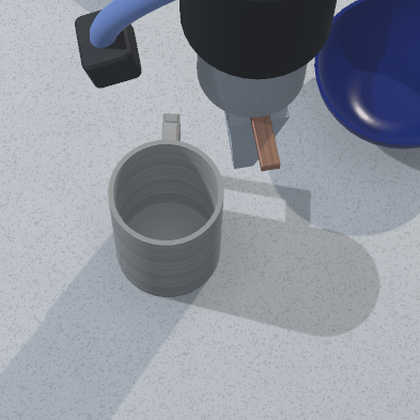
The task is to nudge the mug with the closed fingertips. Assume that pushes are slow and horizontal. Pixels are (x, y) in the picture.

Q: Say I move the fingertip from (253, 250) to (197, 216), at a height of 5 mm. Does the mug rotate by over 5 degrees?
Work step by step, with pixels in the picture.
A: In the picture, it goes mostly left.
The center of mass is at (167, 217). Projected to the push's height, it's at (168, 237).
The push's line passes above the center of mass.
Pushing left, above the center of mass, turns it counterclockwise.
Answer: Yes
